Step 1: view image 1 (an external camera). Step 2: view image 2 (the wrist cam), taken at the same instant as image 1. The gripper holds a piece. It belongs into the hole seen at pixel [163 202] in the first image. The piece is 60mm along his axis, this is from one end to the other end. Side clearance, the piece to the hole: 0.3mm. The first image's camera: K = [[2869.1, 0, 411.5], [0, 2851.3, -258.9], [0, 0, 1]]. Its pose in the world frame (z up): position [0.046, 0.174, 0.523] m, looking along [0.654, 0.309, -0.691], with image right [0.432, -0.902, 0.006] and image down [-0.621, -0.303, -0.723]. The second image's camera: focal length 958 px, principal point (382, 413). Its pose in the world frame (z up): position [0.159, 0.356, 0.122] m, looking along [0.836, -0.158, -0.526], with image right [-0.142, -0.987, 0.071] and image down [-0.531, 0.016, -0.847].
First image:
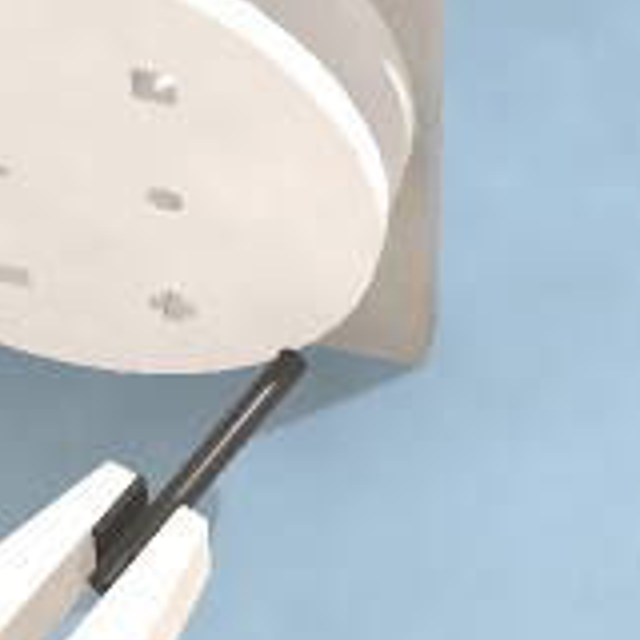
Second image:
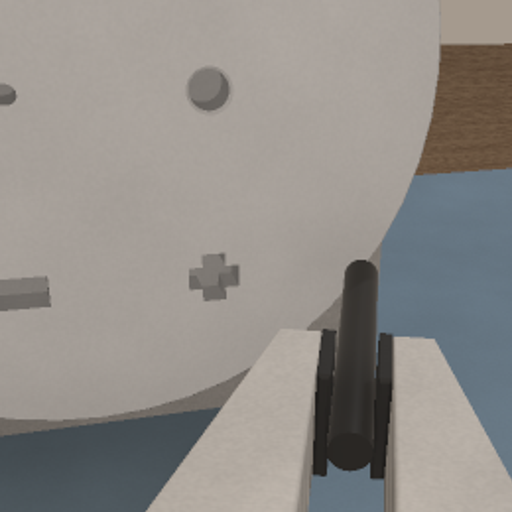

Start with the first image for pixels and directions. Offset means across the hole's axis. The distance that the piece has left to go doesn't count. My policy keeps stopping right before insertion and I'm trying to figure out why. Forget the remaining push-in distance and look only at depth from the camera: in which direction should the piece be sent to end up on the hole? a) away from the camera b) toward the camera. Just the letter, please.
b

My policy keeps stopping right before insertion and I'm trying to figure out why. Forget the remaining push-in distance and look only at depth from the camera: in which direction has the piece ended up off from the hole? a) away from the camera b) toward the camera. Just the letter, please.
a

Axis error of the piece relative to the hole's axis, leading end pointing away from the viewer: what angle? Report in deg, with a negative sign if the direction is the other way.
-5

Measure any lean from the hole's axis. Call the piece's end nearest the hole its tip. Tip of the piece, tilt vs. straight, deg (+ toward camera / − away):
5°

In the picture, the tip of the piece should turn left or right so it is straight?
left

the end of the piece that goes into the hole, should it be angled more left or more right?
left

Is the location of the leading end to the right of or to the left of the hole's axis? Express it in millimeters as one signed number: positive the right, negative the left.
34
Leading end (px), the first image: (294, 359)
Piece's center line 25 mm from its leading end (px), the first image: (217, 451)
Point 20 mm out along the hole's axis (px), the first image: (133, 286)
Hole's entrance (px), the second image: (209, 91)
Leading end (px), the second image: (361, 275)
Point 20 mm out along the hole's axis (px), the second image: (238, 123)
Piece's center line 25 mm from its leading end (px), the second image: (357, 335)
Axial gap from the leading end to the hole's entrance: 7 mm
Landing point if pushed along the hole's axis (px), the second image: (348, 260)
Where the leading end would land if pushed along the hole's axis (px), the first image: (303, 329)

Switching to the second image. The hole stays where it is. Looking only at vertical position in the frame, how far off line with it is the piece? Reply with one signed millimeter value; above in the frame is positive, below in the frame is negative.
-35 mm

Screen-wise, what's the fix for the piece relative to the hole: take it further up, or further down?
Take it further up on the screen.
